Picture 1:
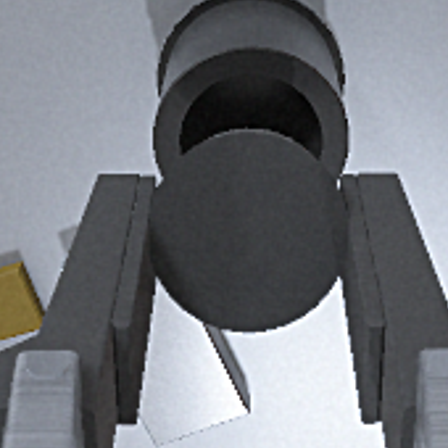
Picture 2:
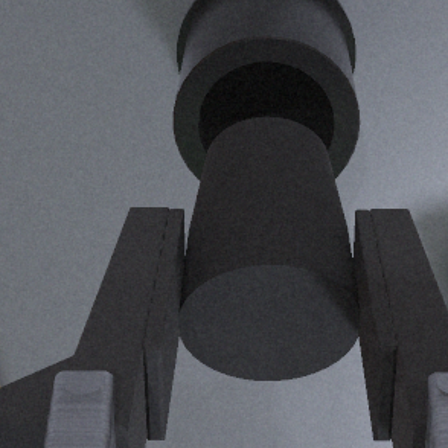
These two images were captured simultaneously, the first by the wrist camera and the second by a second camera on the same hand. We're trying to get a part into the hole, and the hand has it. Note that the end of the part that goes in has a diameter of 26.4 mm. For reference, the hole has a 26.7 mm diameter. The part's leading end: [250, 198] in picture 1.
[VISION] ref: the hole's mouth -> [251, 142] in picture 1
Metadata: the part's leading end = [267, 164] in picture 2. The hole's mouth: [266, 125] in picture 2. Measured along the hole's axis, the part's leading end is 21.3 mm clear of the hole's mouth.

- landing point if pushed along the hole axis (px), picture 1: [250, 153]
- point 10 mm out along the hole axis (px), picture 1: [251, 161]
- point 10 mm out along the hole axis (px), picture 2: [266, 148]
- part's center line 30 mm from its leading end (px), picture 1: [248, 226]
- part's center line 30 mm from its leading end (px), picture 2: [269, 293]
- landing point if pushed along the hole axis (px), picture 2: [267, 115]
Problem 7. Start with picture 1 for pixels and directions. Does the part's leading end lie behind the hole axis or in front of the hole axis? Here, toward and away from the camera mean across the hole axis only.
behind
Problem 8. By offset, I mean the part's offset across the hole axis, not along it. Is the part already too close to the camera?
No
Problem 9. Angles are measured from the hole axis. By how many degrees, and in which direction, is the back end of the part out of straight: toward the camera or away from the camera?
16°, toward the camera
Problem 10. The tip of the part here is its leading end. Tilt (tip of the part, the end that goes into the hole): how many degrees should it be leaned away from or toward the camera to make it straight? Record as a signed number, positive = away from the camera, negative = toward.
-16°
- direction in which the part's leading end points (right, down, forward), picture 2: [-0.02, -0.70, 0.72]
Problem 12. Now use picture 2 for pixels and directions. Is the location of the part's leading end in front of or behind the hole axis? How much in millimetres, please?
in front, 2.3 mm
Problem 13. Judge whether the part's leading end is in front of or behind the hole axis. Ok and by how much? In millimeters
in front, 2.3 mm
